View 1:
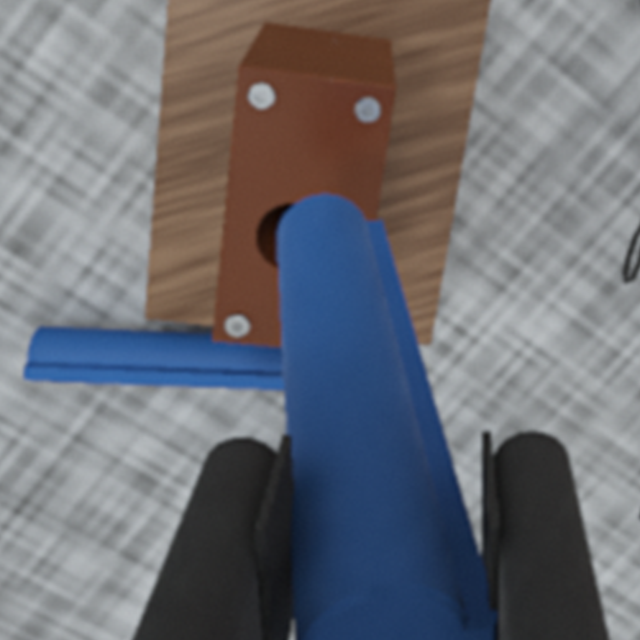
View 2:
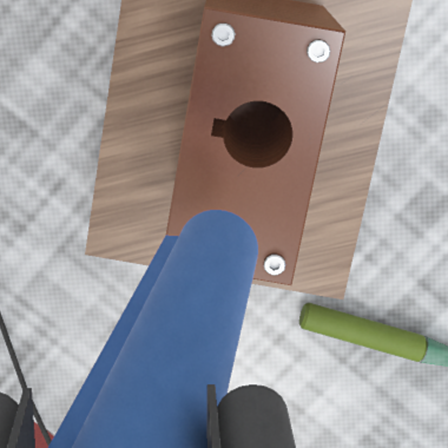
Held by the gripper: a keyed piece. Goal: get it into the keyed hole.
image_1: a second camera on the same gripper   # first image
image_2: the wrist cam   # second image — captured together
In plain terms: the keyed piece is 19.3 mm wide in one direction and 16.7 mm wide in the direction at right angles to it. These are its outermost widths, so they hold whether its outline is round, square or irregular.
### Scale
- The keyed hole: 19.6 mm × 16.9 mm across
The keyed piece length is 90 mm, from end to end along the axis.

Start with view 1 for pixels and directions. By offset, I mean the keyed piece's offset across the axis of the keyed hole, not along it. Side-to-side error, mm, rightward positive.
5.7 mm
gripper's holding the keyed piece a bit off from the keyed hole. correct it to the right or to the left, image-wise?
to the left
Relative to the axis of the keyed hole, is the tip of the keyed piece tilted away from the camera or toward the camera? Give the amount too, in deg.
1 deg toward
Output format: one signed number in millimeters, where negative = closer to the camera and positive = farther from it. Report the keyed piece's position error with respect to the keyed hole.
-16.5
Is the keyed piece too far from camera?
No
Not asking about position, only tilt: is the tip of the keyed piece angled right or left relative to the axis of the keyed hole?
Left
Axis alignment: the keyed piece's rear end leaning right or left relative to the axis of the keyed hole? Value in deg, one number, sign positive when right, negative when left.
7
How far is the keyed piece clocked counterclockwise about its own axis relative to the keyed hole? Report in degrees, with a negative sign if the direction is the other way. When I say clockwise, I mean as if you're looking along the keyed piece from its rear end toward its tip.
10
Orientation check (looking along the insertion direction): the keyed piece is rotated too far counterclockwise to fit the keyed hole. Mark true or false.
True
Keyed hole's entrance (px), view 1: (293, 237)
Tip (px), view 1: (323, 234)
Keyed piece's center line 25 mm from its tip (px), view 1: (333, 303)
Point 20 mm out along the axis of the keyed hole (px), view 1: (285, 278)
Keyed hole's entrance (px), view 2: (257, 134)
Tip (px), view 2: (218, 247)
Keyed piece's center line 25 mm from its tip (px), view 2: (200, 297)
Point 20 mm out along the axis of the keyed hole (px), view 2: (260, 159)
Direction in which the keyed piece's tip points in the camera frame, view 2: [0.16, -0.19, 0.97]
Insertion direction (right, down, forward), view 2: [0.05, -0.24, 0.97]
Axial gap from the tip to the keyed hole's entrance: 33.0 mm
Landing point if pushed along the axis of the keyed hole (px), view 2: (220, 193)
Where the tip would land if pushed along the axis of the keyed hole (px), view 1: (330, 173)
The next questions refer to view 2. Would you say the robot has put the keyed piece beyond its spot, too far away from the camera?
Yes
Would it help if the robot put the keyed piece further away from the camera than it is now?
No
